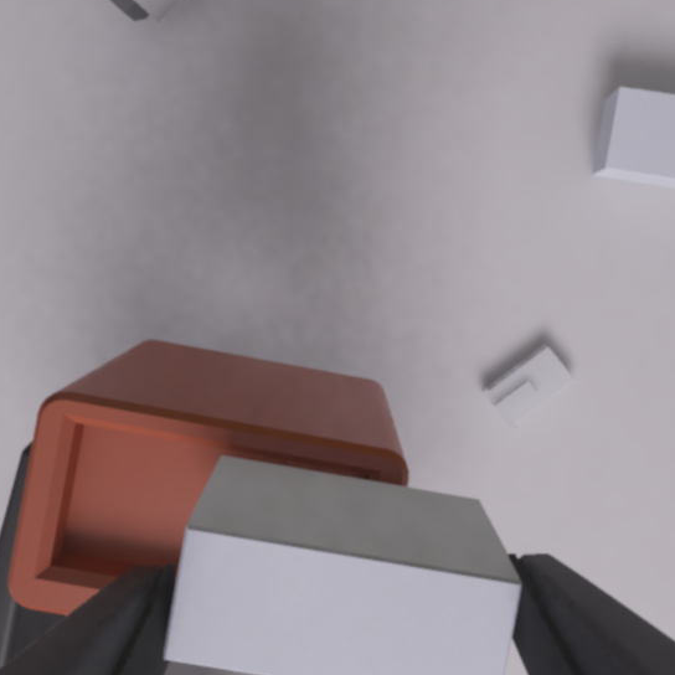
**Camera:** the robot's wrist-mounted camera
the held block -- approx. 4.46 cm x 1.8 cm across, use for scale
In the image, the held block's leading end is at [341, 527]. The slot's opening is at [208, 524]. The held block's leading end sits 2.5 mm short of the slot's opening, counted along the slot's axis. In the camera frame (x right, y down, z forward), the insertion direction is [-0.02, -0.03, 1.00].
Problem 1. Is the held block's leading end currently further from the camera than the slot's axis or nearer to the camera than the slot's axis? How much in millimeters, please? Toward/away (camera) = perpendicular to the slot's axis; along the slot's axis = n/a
Nearer, 5.0 mm

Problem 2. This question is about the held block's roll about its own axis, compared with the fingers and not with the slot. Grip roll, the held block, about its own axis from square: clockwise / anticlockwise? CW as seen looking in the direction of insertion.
Clockwise

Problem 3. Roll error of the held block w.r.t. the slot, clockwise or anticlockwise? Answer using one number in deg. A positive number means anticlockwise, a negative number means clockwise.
0

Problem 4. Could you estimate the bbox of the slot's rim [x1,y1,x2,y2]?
[45, 425, 369, 621]

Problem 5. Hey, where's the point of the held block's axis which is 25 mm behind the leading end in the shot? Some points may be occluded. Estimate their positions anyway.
[343, 610]

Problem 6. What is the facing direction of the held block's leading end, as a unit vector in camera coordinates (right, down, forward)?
[-0.02, -0.03, 1.00]

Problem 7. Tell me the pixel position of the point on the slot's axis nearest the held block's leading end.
[205, 530]

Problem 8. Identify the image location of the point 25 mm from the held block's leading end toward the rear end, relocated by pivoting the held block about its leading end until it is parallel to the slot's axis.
[343, 610]

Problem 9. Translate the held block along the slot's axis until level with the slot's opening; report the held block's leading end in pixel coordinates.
[341, 521]
